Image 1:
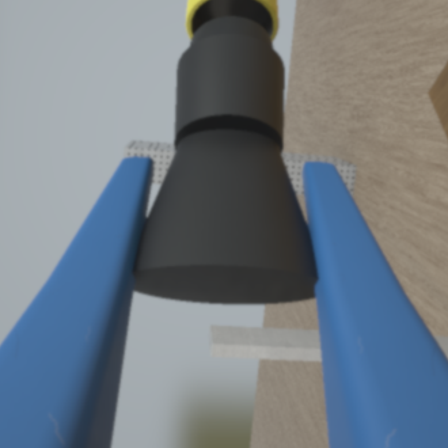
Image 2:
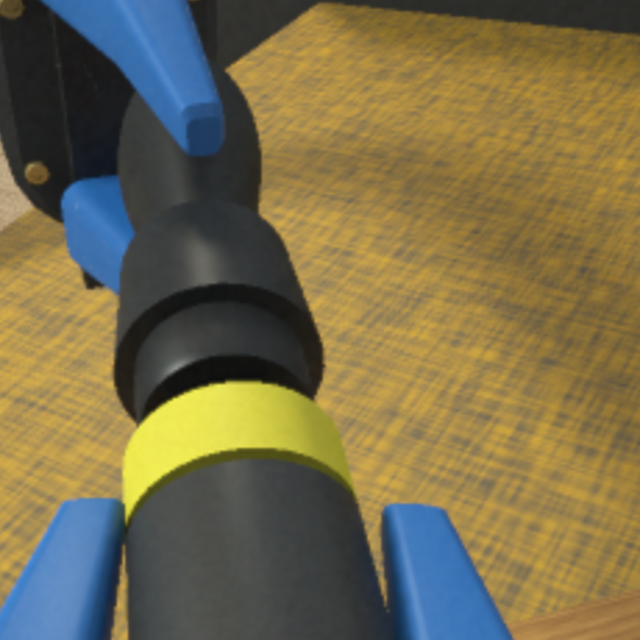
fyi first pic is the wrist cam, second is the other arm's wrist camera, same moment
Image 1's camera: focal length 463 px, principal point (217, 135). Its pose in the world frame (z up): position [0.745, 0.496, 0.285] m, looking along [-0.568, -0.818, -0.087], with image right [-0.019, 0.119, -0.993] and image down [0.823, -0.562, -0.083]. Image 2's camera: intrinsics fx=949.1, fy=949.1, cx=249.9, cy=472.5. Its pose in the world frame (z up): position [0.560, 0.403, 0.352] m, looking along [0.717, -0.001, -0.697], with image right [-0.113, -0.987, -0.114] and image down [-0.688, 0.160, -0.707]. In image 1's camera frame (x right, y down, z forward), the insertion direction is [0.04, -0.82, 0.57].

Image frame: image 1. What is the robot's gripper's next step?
It's lined up and straight, so guide it straight in.
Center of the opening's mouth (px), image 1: (231, 27)
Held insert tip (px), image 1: (231, 47)
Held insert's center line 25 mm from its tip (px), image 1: (229, 118)
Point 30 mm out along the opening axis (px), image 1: (229, 109)
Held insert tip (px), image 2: (227, 422)
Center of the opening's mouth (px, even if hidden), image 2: (233, 465)
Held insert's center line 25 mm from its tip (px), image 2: (210, 309)
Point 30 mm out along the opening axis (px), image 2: (212, 321)
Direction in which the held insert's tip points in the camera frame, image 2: [0.11, 0.70, -0.70]
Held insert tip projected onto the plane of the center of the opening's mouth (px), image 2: (233, 465)
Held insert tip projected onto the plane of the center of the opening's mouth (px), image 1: (231, 27)
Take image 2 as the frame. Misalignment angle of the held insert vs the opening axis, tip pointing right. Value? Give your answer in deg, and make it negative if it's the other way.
0
